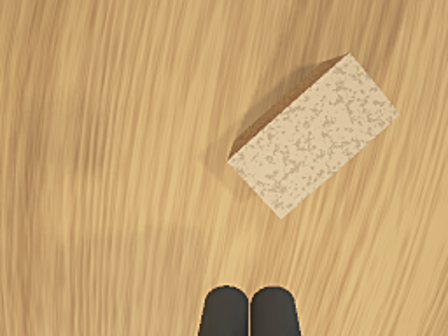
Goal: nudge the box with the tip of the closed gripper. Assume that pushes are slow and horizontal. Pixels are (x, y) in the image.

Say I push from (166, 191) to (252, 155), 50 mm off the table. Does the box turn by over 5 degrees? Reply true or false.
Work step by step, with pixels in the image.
In the image, it goes mostly right.
The center of mass is at (305, 128). Projected to the push's height, it's at (308, 131).
The push's line passes through the center of mass.
Pushing right, through the center of mass, slides it with almost no turn.
Answer: false
